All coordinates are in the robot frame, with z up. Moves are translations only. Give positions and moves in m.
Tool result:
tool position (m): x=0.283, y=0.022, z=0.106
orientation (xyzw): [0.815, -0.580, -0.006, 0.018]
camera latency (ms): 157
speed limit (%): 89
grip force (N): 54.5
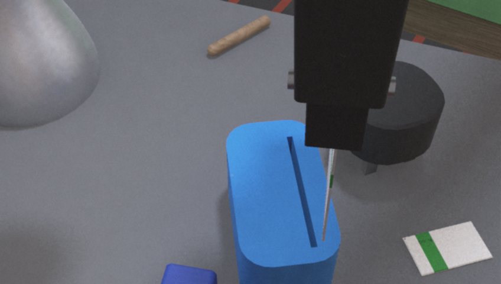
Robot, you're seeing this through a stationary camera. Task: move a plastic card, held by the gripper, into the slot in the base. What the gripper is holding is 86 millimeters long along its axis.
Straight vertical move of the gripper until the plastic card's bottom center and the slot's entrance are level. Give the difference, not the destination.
x=0.000, y=0.000, z=-0.012
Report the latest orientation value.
[0.815, -0.580, -0.006, 0.018]
